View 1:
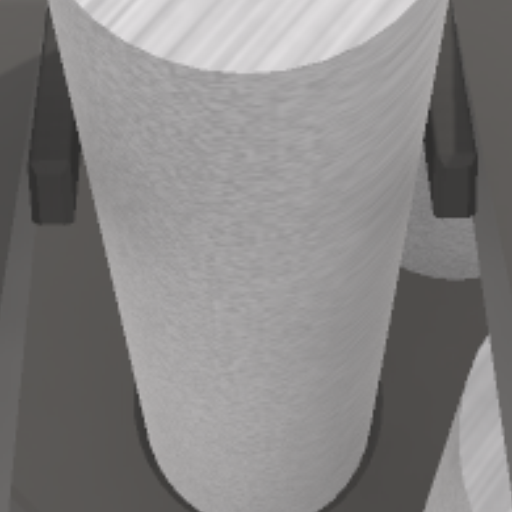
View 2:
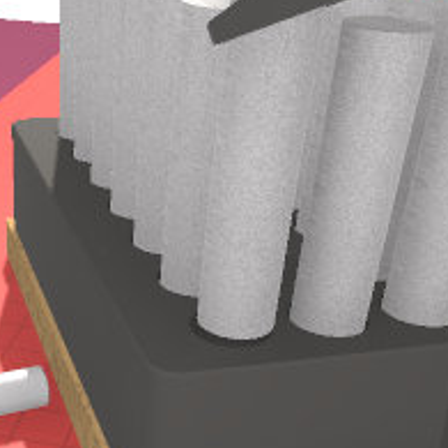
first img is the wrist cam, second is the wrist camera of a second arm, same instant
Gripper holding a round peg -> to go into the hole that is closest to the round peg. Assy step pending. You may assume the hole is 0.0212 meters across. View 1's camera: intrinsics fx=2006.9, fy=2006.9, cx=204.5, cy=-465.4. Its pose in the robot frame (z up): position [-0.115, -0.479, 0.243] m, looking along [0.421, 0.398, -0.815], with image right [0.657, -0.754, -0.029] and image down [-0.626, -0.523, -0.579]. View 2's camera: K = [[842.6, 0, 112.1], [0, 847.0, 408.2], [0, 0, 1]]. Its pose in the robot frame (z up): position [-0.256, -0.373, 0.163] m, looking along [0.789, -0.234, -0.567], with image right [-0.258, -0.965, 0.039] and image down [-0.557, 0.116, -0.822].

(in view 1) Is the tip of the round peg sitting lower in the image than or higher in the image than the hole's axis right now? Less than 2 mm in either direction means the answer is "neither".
neither
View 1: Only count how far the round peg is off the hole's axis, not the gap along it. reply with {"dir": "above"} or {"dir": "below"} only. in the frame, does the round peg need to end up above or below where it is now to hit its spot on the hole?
{"dir": "above"}
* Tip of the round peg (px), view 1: (257, 404)
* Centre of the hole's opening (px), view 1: (258, 397)
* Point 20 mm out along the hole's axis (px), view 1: (256, 337)
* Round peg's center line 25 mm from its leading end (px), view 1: (256, 326)
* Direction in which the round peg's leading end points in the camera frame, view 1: [0.03, 0.58, 0.81]
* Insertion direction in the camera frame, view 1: [0.03, 0.58, 0.81]
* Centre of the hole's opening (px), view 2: (230, 325)
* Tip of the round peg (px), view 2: (235, 320)
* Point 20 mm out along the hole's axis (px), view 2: (240, 251)
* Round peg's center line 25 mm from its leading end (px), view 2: (248, 224)
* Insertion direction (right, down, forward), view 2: [-0.04, 0.82, 0.57]
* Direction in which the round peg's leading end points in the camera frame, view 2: [-0.04, 0.82, 0.56]
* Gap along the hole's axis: 2.0 mm
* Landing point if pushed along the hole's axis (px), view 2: (234, 327)
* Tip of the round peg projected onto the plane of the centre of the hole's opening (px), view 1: (258, 409)
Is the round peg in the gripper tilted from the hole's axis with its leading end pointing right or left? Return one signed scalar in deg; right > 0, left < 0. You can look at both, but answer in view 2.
0
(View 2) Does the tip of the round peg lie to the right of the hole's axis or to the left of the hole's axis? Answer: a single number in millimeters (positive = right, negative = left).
+0.9
